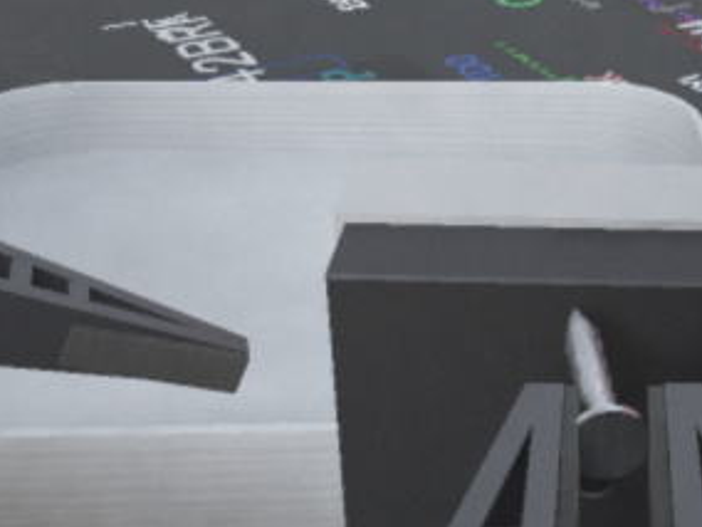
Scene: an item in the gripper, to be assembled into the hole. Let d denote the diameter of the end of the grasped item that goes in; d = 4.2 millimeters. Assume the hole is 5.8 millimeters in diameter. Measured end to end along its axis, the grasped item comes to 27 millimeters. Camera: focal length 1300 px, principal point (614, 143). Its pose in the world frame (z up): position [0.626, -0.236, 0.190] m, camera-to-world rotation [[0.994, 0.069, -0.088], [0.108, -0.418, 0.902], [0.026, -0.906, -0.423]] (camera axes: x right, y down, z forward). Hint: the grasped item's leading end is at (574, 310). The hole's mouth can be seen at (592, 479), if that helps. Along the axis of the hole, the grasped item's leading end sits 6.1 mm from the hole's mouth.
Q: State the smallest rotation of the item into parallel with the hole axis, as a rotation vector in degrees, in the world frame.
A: [0, 0, -9]
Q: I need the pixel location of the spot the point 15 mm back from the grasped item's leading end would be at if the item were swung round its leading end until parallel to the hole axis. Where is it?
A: (571, 379)
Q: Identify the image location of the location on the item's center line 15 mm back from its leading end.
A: (592, 379)
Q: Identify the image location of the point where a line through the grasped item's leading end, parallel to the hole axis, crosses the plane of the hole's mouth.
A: (576, 285)
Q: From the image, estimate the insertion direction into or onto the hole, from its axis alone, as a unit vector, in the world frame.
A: [-0.11, 0.99, 0.00]
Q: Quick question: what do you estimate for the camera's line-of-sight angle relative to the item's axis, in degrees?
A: 34
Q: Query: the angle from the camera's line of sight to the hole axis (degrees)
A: 39
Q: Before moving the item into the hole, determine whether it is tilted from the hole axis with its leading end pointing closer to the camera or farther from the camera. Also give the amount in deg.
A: 0 degrees
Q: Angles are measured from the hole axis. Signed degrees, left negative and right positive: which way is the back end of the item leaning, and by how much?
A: +9°
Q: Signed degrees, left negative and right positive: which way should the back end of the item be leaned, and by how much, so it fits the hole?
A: -9°
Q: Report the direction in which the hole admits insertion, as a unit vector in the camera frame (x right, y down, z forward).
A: [0.00, -0.42, 0.91]
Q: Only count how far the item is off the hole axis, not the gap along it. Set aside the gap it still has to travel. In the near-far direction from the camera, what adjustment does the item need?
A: Move it farther from the camera.
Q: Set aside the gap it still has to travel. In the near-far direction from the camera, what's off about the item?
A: It's too near the camera.
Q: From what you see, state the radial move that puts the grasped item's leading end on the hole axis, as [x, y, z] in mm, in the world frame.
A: [2.8, 0.3, -32.1]
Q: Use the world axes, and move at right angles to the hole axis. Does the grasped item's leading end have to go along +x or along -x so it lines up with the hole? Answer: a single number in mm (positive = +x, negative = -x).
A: 2.8
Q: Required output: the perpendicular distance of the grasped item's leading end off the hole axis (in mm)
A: 32.2
